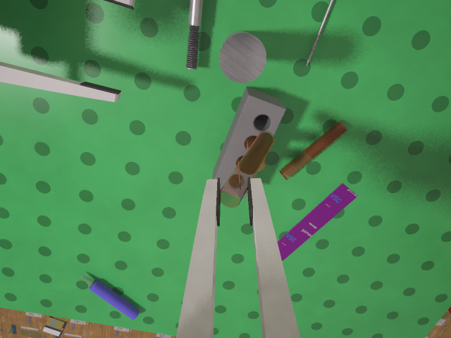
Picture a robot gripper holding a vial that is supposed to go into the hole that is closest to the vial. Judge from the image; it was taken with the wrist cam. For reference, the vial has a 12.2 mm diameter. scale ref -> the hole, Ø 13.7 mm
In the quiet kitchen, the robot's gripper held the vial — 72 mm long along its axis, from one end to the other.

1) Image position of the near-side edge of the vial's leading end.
(264, 130)

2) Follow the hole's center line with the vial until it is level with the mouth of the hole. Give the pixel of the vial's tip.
(261, 122)

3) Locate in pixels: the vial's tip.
(266, 137)

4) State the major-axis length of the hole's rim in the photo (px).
17

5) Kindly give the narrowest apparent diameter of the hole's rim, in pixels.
16

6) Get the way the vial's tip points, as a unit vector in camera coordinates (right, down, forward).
[0.37, -0.52, 0.77]

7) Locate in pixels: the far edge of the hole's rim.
(265, 130)

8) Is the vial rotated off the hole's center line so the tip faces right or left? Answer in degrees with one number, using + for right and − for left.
23

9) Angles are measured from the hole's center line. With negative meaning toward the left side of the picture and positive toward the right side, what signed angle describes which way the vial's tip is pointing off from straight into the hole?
+23°

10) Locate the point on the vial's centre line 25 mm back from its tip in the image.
(255, 155)

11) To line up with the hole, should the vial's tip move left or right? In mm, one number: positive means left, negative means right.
0

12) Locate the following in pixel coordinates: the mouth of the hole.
(262, 123)

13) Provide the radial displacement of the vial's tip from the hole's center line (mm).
1
